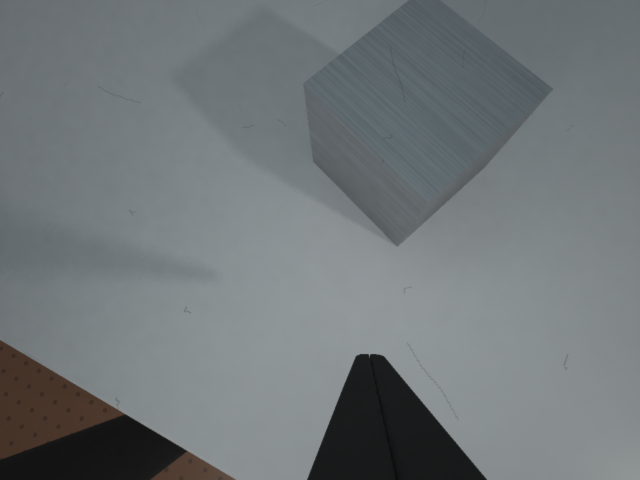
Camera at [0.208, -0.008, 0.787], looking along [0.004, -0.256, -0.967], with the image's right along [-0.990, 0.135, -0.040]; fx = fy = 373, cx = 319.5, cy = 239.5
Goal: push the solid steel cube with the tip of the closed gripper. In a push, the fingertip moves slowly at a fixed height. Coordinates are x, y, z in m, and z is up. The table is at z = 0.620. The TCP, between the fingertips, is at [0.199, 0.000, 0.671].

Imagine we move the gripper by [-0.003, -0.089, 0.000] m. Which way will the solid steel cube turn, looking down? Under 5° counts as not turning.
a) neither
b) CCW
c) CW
c

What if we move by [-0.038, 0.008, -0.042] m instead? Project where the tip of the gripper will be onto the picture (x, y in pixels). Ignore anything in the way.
[458, 360]

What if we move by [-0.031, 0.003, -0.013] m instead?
[462, 354]

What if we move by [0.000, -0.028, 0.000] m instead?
[354, 267]

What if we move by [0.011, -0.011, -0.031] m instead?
[329, 329]

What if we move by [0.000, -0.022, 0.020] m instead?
[361, 276]
